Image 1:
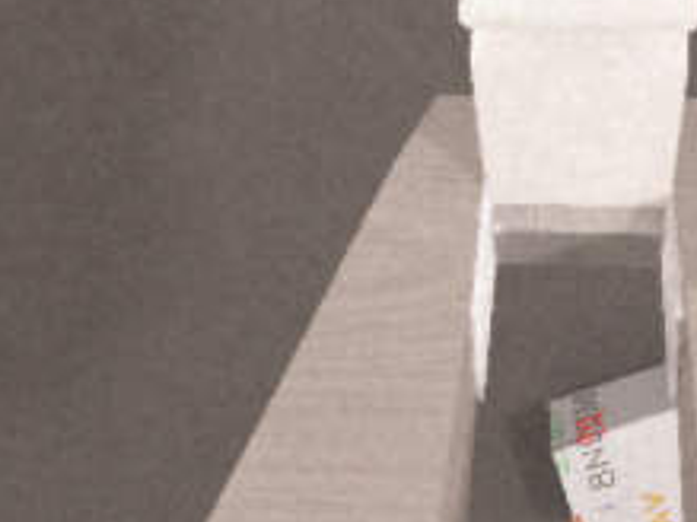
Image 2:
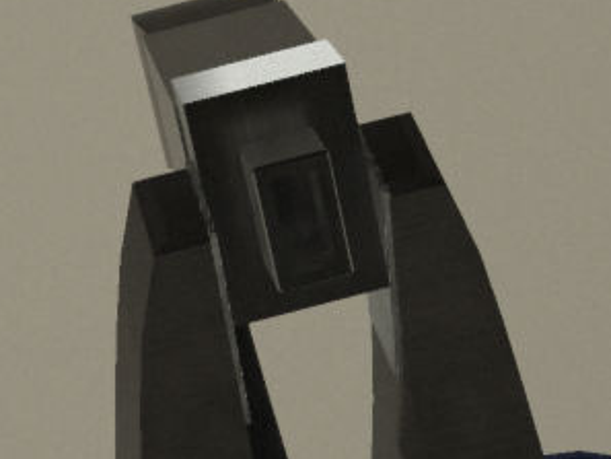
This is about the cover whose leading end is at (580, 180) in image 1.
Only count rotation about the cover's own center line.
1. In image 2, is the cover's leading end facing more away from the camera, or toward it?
toward
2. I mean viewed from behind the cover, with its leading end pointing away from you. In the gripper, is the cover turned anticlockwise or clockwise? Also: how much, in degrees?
0.4° clockwise
